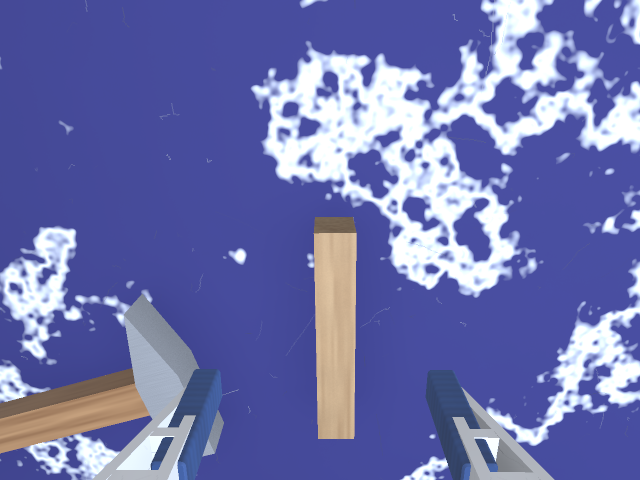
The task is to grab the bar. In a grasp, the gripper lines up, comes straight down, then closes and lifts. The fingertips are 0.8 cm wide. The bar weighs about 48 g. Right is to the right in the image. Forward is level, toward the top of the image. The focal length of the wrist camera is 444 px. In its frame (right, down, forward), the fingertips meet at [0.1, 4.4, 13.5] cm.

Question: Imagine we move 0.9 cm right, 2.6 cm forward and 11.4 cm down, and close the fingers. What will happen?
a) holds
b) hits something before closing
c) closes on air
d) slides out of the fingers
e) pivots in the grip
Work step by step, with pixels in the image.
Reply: Open fingertips: [281, 206] and [399, 206]
Their height above the table: 1.2 cm
Way in: clear.
Between the pads: nothing. They close 0.5 cm to the side of it.
Answer: c

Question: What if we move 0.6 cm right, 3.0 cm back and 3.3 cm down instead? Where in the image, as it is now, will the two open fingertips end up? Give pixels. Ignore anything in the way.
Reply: [259, 395] and [416, 395]

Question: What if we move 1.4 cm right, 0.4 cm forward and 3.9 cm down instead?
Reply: [279, 311] and [440, 312]

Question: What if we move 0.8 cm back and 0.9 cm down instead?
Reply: [229, 387] and [418, 387]

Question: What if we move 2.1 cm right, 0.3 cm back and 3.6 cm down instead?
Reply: [298, 330] and [461, 330]

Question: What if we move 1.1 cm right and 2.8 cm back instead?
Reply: [262, 455] and [454, 456]

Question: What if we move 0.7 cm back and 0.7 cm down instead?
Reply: [227, 389] and [419, 390]

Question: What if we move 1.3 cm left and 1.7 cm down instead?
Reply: [194, 352] and [377, 353]

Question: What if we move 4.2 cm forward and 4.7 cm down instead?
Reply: [241, 209] and [408, 209]
